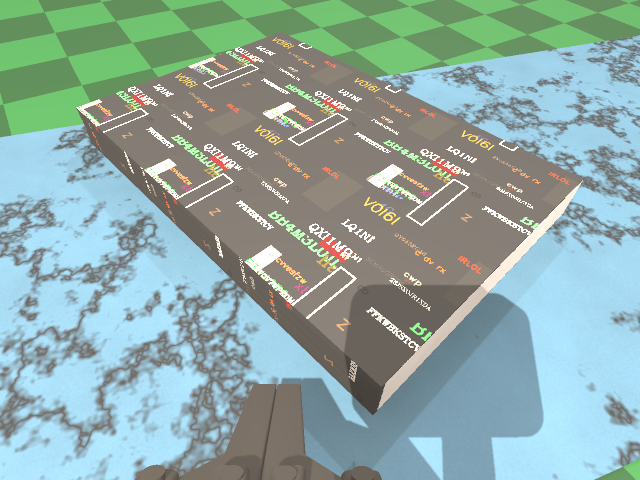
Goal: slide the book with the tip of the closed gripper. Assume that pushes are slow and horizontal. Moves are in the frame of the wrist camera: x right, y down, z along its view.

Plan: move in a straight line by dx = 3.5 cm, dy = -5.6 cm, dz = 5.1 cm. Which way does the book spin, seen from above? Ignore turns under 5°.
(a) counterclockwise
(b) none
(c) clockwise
a

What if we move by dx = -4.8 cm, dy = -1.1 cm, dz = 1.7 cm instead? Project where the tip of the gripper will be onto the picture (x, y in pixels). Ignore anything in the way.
(136, 365)

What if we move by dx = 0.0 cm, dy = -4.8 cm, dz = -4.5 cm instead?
(253, 267)

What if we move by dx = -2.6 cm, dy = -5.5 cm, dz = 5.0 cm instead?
(225, 234)

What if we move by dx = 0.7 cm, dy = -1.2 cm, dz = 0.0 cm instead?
(301, 380)
